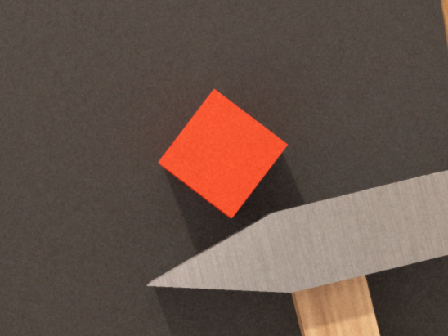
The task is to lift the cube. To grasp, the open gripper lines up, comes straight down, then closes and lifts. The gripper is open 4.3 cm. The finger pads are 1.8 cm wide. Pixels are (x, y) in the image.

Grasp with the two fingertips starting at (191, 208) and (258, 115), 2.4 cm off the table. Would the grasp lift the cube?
Yes
